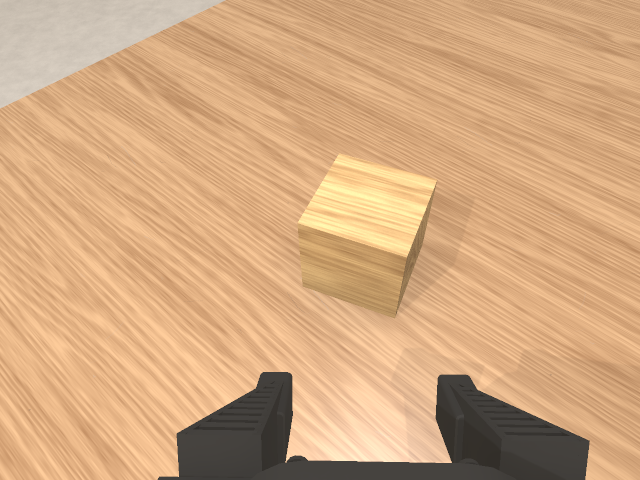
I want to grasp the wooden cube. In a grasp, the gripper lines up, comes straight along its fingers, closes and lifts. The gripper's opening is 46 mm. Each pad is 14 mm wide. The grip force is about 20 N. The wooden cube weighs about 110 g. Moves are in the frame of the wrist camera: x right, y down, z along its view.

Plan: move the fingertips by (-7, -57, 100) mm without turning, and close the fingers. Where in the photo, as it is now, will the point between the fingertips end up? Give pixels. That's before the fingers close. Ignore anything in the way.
(333, 226)

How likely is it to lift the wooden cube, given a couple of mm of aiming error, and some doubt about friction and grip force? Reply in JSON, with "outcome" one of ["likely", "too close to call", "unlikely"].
{"outcome": "unlikely"}
